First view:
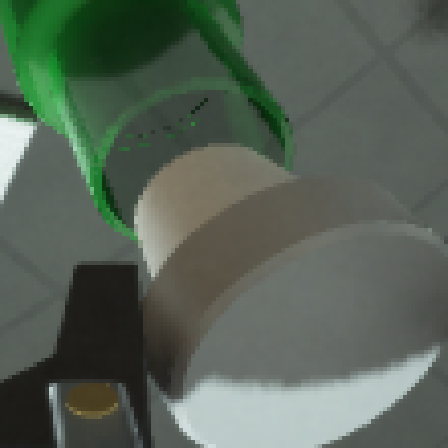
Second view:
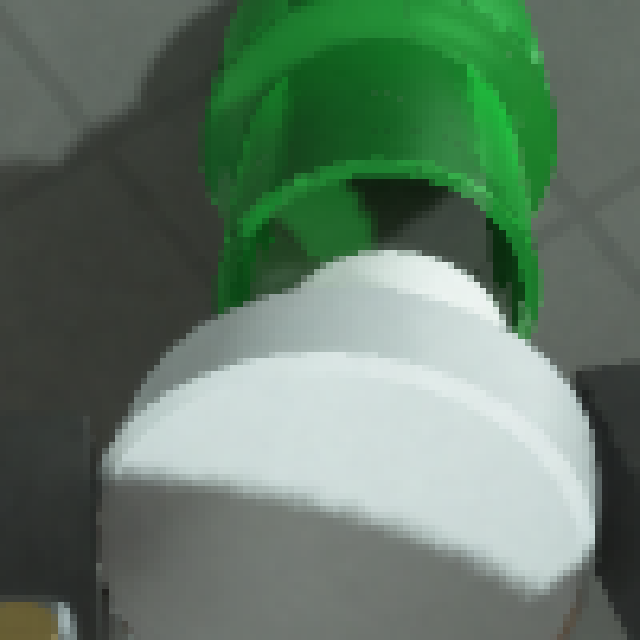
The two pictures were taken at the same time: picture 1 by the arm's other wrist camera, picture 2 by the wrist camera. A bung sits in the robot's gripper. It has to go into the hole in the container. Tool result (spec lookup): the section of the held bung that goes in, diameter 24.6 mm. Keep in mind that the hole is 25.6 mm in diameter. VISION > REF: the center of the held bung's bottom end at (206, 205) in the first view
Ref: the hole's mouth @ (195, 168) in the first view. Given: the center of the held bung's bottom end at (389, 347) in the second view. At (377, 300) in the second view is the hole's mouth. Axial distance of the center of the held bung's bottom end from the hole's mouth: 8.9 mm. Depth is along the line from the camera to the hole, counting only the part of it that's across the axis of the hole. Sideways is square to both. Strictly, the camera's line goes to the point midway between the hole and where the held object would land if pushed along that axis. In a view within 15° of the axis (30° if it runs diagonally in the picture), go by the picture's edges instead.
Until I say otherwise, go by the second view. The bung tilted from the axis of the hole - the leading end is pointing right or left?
right
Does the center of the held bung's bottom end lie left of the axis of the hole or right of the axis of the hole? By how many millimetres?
right, 1.1 mm
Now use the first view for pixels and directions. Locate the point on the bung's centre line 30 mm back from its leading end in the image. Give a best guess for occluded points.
(318, 341)
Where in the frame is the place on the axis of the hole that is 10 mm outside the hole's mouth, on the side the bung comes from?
(217, 208)
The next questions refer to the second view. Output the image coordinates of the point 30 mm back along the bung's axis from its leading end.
(338, 546)
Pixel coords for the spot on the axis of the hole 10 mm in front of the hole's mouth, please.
(376, 353)
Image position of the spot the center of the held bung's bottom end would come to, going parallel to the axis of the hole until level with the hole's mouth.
(390, 300)
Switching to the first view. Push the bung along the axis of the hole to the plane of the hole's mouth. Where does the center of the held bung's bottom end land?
(187, 169)
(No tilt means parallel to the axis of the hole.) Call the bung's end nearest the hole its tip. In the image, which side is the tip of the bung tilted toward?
Left
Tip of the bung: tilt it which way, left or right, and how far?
6° to the right
